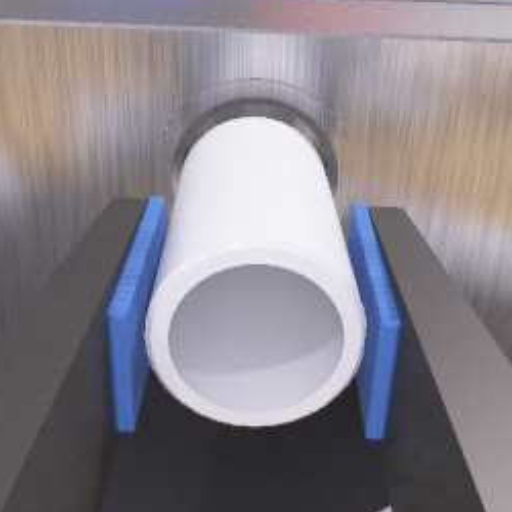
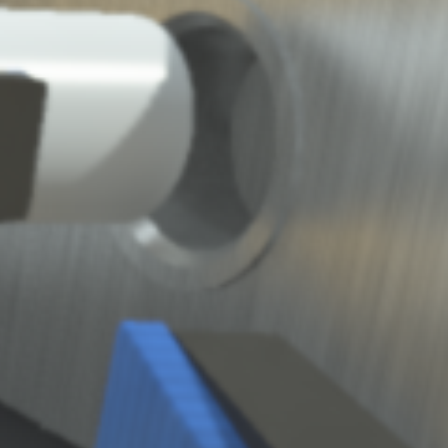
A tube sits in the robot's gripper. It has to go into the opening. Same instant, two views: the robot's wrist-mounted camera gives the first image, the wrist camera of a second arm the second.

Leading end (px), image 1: (253, 187)
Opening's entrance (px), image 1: (254, 178)
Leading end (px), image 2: (121, 120)
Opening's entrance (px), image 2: (188, 139)
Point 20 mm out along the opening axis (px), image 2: (65, 141)
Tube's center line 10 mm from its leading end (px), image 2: (60, 119)
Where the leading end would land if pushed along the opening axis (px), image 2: (191, 119)
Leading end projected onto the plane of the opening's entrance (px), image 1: (254, 166)

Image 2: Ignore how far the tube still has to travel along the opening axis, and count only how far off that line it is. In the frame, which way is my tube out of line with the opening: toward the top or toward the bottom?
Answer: top

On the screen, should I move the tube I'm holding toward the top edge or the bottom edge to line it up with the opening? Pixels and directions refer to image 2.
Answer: bottom

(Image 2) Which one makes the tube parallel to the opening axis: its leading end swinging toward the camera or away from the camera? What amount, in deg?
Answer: 2 degrees toward

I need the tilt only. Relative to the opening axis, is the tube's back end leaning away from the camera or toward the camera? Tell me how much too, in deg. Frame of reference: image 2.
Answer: 2 degrees toward

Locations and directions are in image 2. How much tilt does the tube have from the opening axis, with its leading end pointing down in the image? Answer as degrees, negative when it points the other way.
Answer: +1
